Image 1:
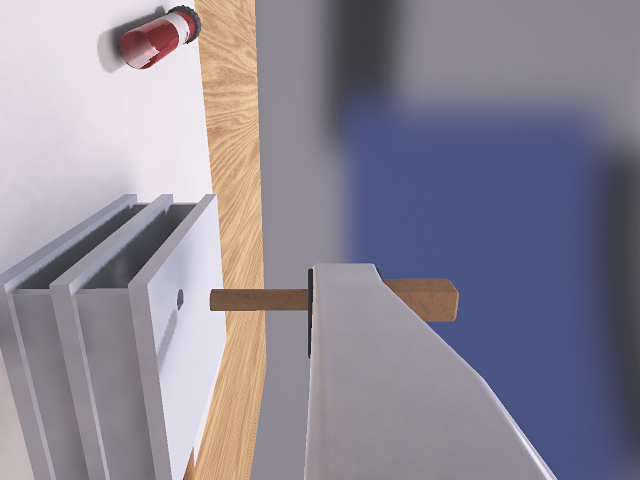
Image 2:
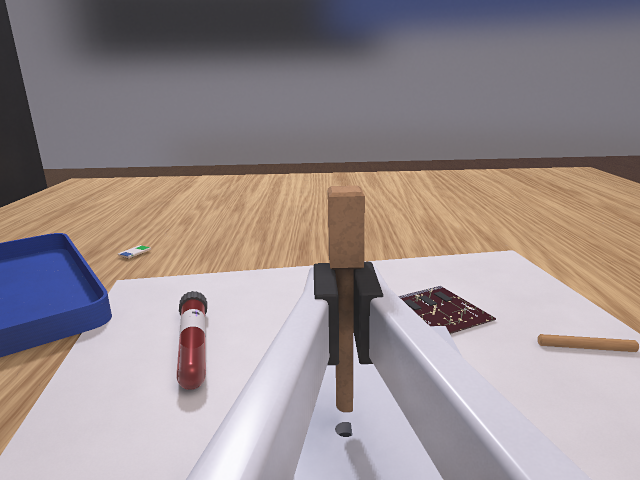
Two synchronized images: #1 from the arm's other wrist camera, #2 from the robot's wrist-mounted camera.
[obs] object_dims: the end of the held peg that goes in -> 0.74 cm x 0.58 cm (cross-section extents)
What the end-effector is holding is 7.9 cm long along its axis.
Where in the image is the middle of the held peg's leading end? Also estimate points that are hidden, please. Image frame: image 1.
[211, 300]
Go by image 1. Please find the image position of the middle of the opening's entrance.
[180, 300]
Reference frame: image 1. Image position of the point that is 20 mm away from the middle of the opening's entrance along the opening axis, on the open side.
[243, 300]
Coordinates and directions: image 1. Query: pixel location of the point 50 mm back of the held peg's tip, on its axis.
[366, 299]
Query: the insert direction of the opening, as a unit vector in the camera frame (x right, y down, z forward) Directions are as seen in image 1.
[-1.00, 0.00, -0.03]
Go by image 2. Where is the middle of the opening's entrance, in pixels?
[345, 429]
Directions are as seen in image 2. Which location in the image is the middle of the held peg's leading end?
[346, 405]
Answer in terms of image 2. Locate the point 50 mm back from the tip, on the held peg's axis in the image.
[345, 276]
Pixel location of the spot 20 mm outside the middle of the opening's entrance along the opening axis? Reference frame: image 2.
[345, 382]
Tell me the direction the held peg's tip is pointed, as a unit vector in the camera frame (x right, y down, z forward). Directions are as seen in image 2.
[0.02, 0.94, 0.34]
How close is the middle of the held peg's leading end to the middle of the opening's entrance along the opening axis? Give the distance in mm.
9.8 mm
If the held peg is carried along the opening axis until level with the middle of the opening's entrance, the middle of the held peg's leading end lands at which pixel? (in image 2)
[346, 427]
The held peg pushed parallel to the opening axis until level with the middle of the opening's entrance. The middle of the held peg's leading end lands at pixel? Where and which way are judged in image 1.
[181, 300]
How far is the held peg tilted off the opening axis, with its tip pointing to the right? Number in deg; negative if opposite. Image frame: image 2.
0
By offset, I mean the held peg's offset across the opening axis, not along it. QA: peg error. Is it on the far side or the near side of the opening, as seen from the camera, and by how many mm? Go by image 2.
Far side, 0.8 mm
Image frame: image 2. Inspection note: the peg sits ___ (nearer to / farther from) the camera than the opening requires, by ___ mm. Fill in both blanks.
Farther from, 0.8 mm
